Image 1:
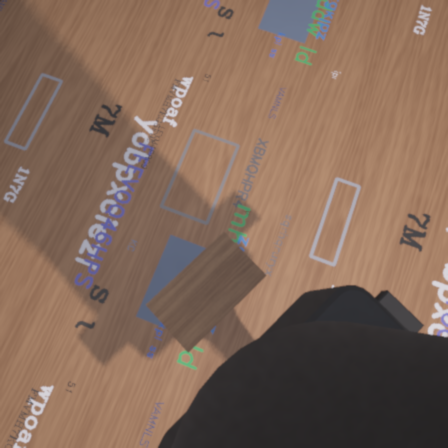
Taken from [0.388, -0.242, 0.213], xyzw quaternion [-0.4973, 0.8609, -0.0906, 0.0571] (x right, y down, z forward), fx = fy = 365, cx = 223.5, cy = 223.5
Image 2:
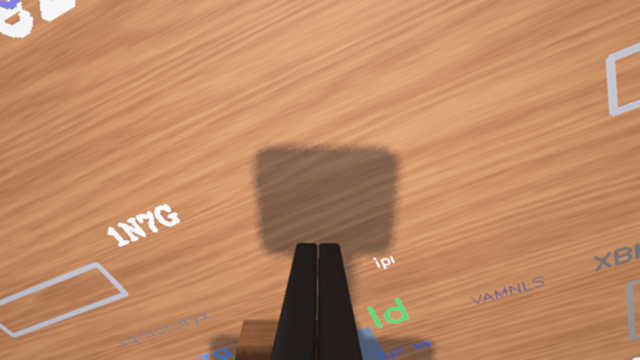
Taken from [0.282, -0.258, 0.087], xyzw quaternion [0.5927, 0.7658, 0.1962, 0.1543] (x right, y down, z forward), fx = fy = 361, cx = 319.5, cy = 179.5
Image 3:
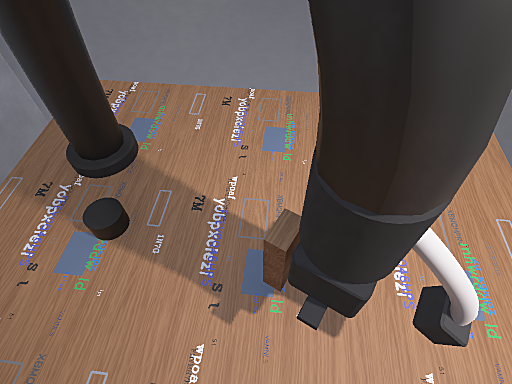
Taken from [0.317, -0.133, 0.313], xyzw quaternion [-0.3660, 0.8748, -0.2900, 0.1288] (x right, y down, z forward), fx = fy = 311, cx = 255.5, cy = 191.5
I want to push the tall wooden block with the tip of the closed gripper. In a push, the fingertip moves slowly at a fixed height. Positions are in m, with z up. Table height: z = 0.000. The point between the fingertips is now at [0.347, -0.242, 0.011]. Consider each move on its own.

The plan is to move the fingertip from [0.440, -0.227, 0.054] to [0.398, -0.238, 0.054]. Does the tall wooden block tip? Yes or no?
Yes

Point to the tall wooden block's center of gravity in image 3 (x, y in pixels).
[282, 253]

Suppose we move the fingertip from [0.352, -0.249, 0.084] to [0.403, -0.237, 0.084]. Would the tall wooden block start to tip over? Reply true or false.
true
